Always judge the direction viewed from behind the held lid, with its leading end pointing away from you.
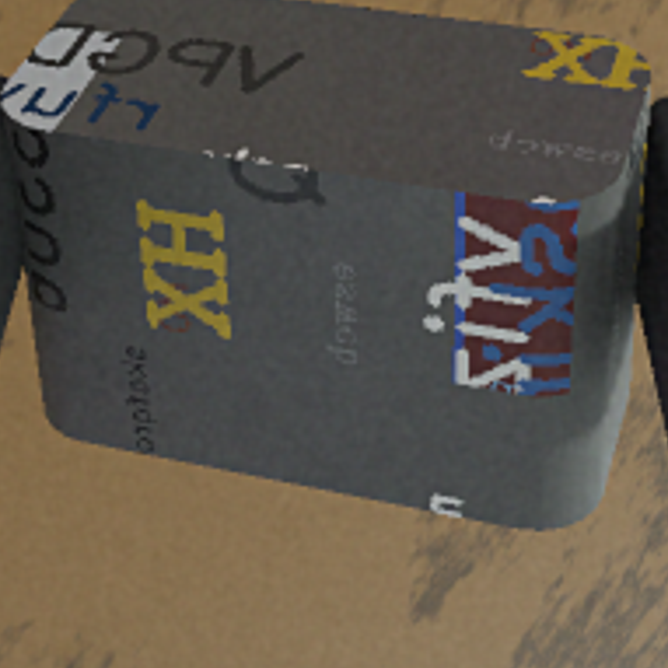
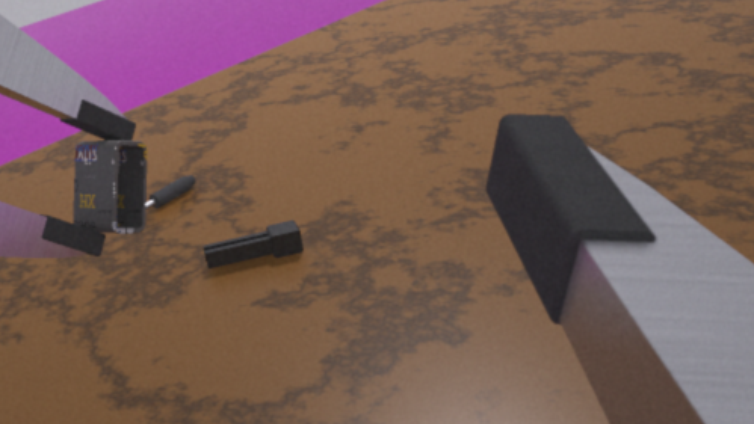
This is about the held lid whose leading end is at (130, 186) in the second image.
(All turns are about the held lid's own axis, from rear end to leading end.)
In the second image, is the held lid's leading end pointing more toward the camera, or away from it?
toward
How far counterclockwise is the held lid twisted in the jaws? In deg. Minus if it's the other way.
-16
